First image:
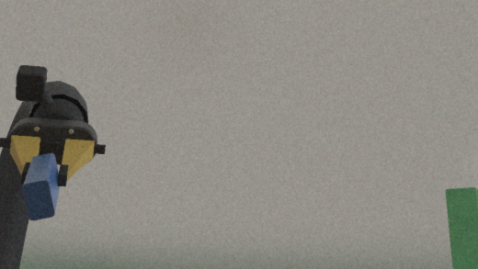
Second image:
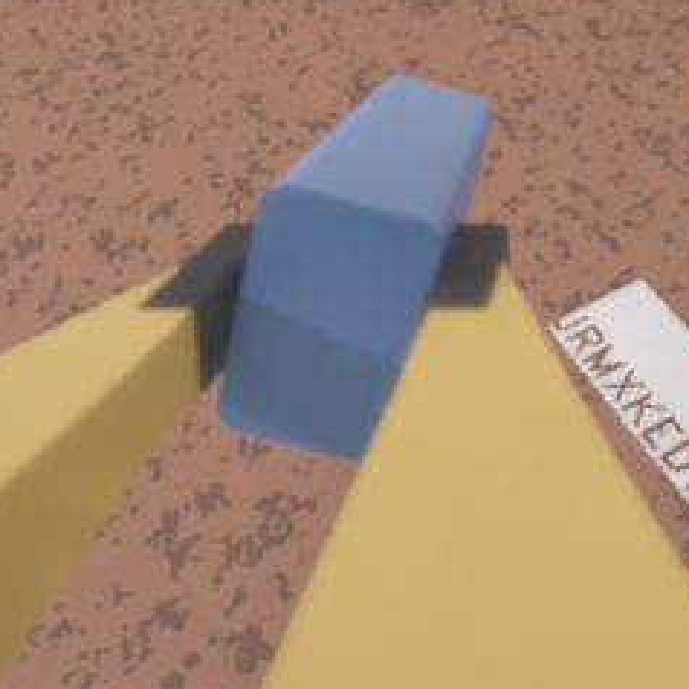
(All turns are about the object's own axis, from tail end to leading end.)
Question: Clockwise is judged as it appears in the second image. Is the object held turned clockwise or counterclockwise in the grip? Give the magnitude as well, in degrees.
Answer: clockwise, 15.7°

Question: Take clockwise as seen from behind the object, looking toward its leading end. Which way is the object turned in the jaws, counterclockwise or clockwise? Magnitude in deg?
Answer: clockwise, 15.7°

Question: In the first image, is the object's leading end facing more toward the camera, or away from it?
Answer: toward

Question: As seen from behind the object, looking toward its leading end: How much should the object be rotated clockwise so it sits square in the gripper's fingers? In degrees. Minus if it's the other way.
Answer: -15.7
